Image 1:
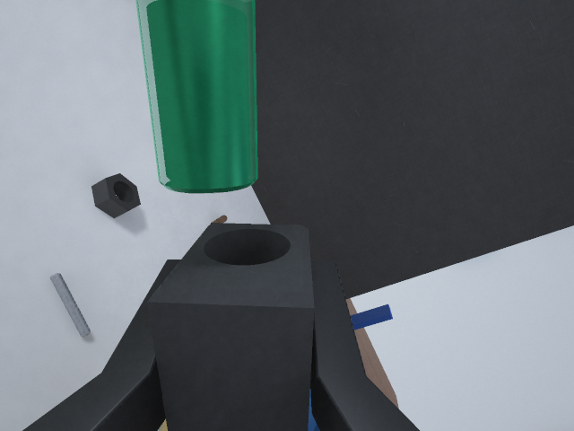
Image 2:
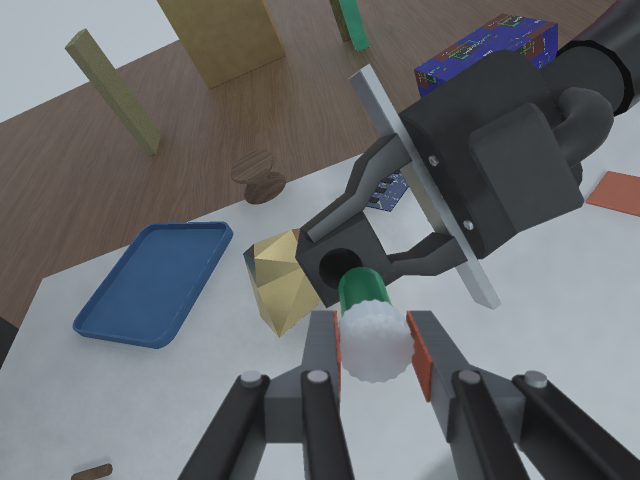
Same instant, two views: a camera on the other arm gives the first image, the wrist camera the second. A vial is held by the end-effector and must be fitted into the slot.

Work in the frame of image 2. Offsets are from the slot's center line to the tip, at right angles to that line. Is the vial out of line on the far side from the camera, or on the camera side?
On the far side from the camera, 4.0 mm.
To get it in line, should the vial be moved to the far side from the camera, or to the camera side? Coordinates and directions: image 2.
To the camera side, 4.0 mm.
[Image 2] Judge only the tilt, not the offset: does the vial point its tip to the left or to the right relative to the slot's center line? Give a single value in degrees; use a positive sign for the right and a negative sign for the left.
0
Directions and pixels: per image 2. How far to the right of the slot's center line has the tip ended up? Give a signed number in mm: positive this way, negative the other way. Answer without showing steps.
+6.8
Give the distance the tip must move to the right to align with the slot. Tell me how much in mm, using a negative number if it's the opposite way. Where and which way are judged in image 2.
-6.8
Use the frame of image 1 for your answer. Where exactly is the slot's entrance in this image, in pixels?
(247, 244)
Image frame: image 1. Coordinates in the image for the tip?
(210, 182)
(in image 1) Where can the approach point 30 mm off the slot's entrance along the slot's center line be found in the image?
(243, 100)
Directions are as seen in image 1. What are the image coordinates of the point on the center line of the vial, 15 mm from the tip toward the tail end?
(204, 98)
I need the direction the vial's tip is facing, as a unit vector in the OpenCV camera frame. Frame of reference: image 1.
[-0.01, 0.95, 0.33]
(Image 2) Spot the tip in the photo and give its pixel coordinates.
(361, 287)
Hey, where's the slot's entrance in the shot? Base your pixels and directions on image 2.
(340, 269)
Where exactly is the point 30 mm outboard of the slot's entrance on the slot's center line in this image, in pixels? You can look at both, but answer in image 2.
(344, 295)
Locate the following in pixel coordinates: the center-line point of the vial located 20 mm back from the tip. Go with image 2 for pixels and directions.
(366, 308)
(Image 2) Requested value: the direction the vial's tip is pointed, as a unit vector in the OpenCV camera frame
[0.00, -0.26, 0.96]
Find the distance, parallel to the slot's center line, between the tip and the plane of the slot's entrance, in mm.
15.1 mm
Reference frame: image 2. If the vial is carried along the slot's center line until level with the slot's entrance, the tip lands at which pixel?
(357, 274)
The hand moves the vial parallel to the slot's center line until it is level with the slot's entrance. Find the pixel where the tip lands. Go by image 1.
(215, 254)
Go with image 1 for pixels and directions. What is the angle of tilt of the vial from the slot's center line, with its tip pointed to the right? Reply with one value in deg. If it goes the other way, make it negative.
0
